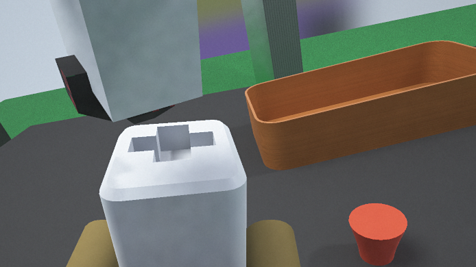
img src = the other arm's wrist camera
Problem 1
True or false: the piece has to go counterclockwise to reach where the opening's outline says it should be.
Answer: False.
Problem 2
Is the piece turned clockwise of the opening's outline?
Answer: No.
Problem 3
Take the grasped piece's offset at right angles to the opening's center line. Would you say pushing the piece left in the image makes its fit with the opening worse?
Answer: Yes
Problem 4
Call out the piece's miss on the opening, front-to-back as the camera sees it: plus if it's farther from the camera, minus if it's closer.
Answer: -10.9 mm
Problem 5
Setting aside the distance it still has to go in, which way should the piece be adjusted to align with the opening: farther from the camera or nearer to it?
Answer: Farther
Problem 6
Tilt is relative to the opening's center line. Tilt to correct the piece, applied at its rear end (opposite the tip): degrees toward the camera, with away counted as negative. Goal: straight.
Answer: -11°
